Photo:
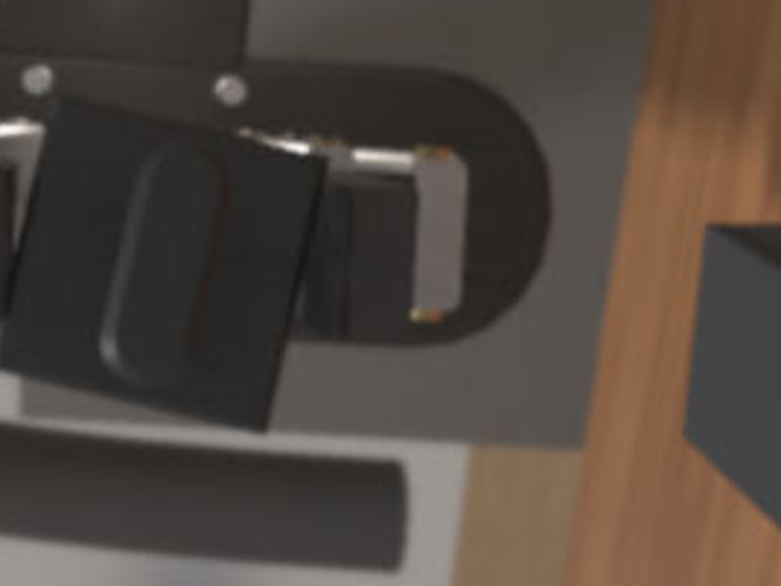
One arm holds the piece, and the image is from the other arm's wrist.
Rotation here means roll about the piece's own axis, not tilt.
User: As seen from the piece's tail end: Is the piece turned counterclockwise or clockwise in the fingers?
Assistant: Counterclockwise
